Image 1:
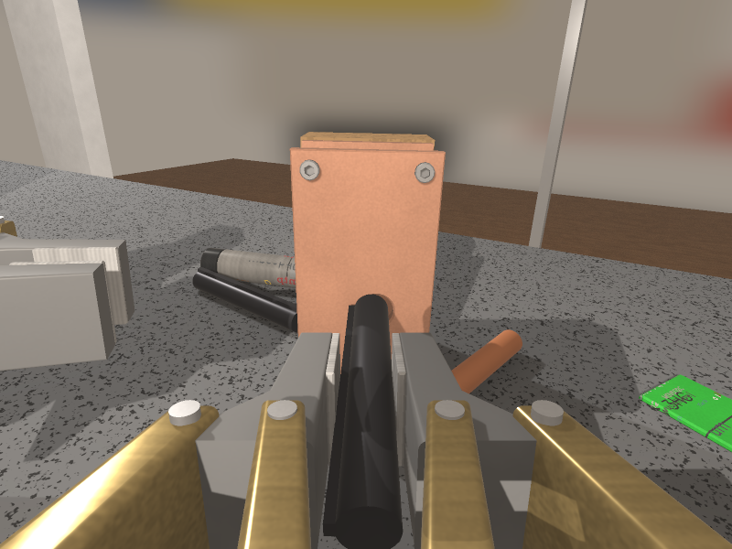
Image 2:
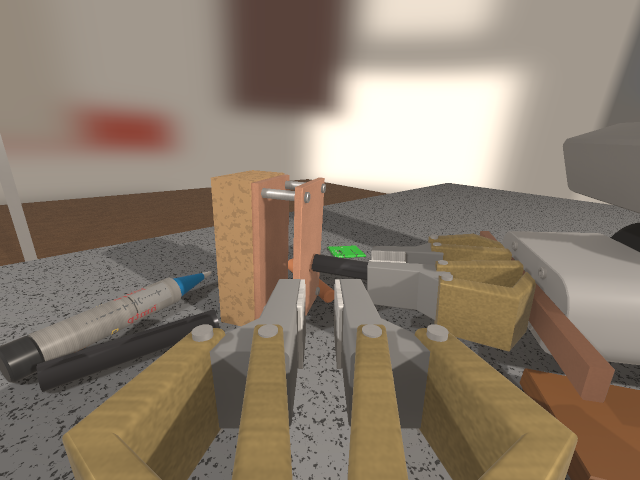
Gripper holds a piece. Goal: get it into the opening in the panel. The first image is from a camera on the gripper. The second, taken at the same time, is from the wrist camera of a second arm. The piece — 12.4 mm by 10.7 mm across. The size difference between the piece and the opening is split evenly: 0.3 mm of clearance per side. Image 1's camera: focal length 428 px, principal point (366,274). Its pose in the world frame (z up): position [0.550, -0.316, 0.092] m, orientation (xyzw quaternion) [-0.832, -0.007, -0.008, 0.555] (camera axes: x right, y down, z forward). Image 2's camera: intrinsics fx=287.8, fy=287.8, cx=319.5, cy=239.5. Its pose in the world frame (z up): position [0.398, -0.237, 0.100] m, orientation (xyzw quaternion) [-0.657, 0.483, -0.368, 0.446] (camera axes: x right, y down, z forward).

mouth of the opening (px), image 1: (375,311)
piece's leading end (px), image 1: (371,309)
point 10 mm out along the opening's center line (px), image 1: (376,326)
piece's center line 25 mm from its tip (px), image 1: (370,353)
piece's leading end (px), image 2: (314,262)
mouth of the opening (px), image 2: (313,263)
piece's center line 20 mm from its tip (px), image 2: (347,267)
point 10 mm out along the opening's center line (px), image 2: (328,265)
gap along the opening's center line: 1.5 mm
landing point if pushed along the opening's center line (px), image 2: (312,262)
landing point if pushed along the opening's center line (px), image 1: (371,307)
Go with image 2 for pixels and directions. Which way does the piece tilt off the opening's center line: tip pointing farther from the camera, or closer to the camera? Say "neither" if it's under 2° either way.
neither
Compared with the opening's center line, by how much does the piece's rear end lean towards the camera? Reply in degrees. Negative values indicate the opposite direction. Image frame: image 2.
1
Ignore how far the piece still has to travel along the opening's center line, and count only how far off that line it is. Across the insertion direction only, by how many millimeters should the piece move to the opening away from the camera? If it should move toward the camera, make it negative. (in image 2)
+2.0 mm
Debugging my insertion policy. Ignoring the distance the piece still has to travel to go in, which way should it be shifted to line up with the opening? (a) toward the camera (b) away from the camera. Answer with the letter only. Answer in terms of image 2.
b
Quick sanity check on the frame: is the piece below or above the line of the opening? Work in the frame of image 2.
Above
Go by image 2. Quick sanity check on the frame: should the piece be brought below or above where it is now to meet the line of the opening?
Below
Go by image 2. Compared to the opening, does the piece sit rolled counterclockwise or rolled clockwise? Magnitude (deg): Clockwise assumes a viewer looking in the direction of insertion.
1° counterclockwise
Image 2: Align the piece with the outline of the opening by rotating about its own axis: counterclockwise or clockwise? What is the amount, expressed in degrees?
1° clockwise
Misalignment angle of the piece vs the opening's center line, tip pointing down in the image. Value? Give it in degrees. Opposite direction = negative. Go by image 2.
0
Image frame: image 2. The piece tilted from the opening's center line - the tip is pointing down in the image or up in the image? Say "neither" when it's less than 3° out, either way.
neither
